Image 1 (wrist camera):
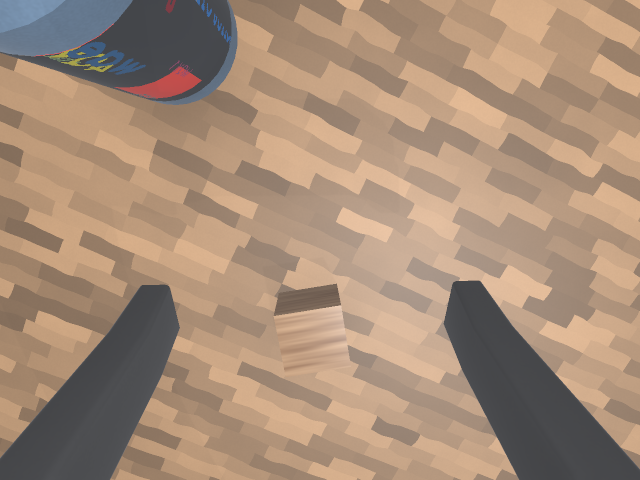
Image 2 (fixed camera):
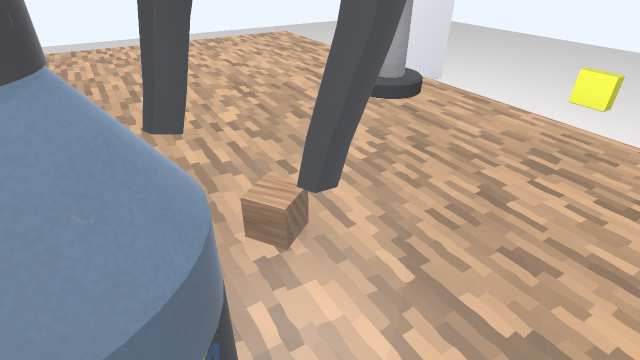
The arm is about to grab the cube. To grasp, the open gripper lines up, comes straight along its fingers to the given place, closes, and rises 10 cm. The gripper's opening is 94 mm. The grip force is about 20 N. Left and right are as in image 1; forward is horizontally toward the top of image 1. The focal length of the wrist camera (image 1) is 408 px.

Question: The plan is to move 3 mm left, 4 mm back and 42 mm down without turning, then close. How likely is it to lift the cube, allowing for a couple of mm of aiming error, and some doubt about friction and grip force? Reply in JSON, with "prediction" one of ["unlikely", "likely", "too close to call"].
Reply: {"prediction": "unlikely"}

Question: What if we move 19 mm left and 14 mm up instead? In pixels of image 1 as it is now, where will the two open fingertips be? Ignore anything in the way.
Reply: (97, 326) and (402, 321)

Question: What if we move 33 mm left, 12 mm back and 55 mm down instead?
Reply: (145, 289) and (341, 286)

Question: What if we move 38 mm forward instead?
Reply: (166, 197) and (455, 195)
